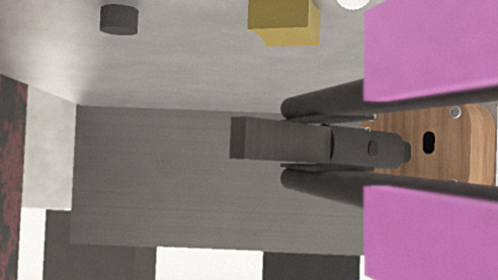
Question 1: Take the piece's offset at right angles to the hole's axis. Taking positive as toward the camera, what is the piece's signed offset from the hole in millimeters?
-9 mm

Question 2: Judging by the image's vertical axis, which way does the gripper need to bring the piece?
Up

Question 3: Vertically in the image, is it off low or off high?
Low

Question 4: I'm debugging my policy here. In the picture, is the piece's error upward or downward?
Downward

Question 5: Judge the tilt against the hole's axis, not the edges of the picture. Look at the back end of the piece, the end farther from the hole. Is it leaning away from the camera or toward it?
Toward it
